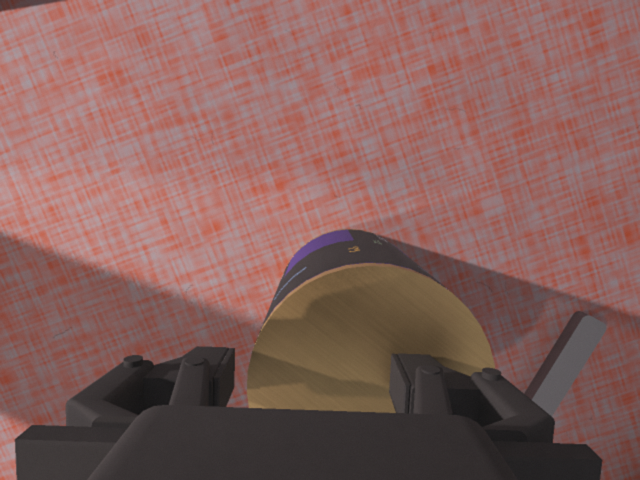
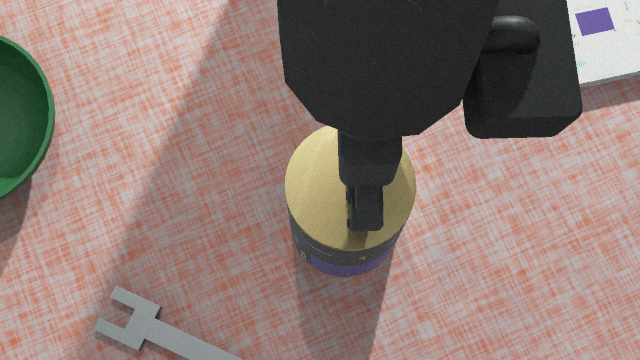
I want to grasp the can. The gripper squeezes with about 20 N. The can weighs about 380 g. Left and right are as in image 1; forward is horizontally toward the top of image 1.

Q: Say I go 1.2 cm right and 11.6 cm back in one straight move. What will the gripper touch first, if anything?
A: Nothing
